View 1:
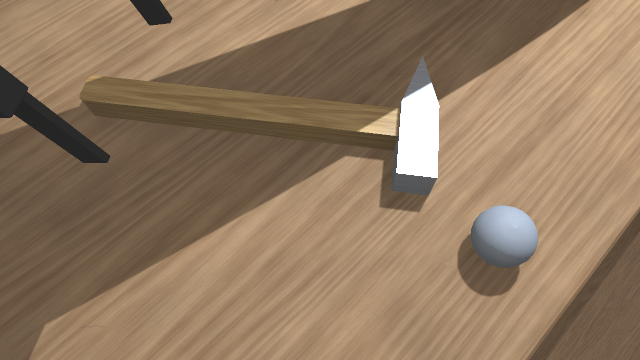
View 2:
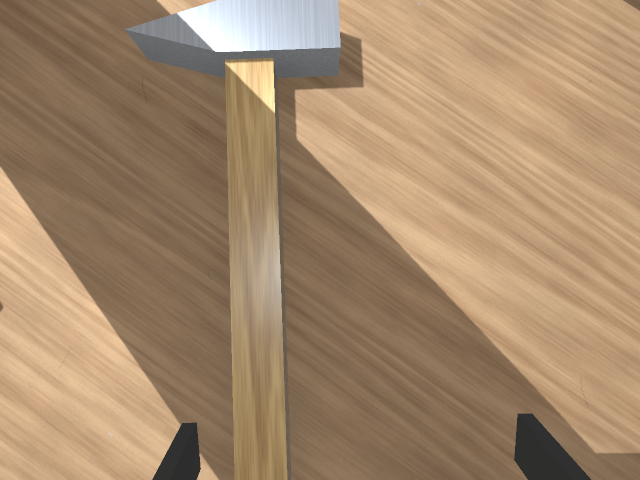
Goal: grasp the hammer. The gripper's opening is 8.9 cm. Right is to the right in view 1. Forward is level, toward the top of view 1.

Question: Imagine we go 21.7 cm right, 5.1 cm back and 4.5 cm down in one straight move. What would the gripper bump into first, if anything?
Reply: Nothing
